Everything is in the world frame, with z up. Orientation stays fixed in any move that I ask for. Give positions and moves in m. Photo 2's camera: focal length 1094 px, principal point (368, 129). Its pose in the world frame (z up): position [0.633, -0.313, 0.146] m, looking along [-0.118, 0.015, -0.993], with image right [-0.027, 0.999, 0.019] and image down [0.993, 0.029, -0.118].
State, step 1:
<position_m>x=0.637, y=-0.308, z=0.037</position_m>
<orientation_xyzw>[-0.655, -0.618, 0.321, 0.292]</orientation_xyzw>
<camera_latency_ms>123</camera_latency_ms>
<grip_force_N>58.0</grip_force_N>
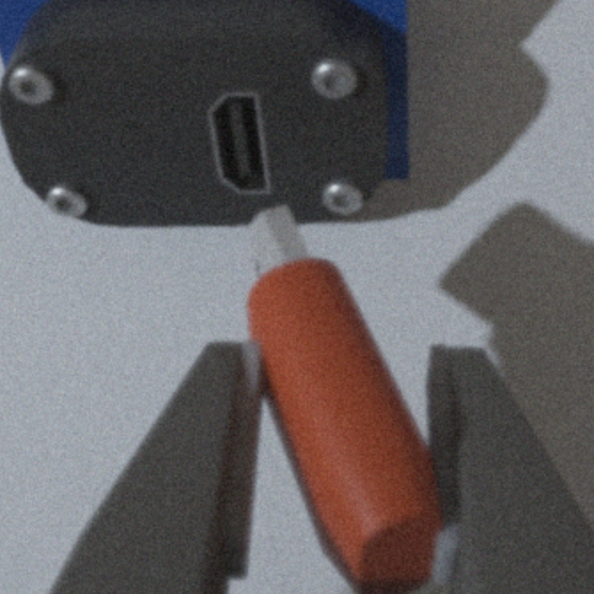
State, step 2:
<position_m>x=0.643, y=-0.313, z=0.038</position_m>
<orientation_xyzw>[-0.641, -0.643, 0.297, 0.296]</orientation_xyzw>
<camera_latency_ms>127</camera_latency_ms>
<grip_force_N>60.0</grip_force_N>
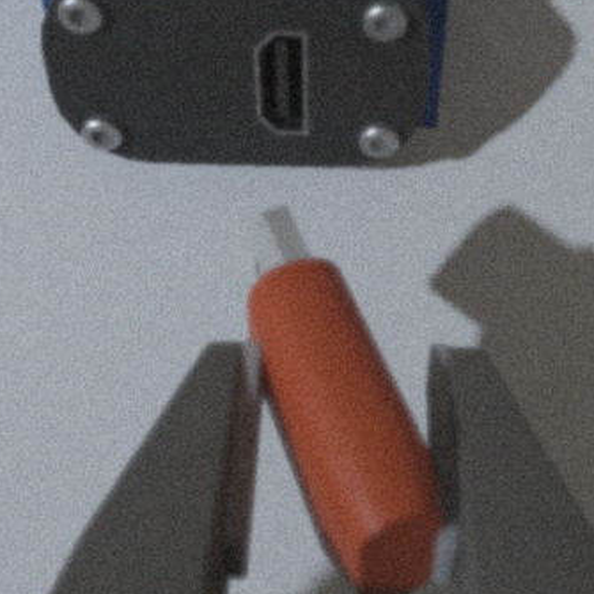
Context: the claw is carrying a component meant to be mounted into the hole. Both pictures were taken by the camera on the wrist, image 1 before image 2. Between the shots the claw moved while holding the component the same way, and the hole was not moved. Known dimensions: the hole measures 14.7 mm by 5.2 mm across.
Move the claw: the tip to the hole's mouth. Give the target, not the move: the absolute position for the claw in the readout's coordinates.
x=0.623, y=-0.313, z=0.029
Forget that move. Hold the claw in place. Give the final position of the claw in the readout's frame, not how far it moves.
x=0.643, y=-0.313, z=0.038
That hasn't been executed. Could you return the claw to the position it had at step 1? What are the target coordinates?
x=0.637, y=-0.308, z=0.037
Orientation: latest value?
[-0.641, -0.643, 0.297, 0.296]
